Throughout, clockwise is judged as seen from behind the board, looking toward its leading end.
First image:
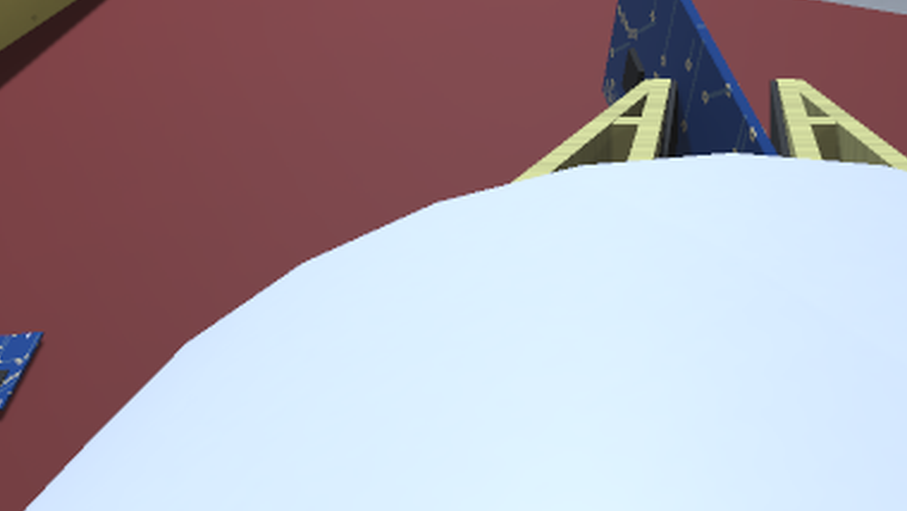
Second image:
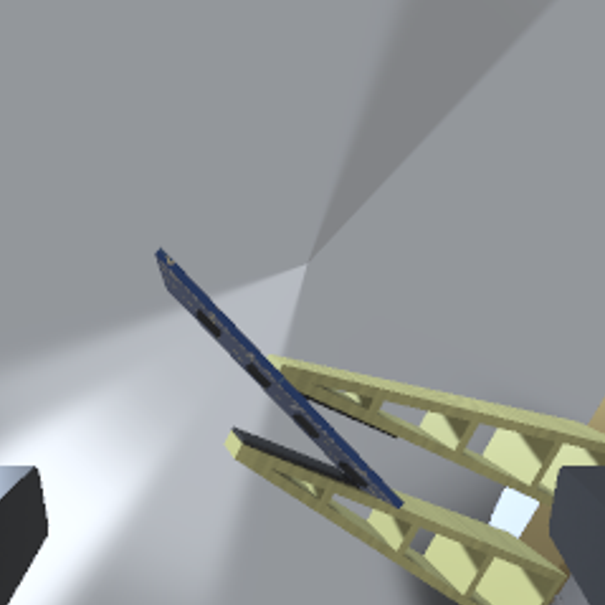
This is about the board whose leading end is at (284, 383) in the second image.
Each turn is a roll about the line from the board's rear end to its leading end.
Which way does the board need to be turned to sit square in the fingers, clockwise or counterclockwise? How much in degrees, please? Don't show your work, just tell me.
clockwise, 20 deg
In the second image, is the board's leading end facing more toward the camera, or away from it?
toward
